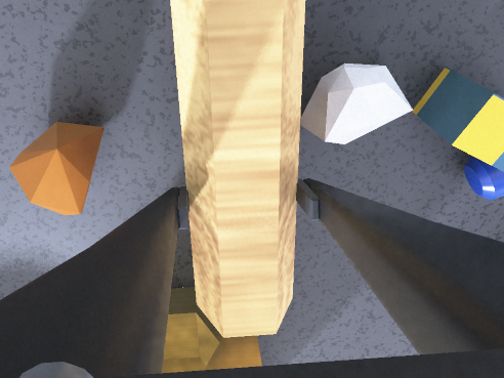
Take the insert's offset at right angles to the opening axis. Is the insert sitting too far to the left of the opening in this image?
No

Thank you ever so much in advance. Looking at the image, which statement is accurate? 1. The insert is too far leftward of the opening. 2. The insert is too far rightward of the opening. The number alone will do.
2

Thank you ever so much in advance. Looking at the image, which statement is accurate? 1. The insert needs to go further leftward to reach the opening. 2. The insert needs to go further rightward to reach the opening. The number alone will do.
1
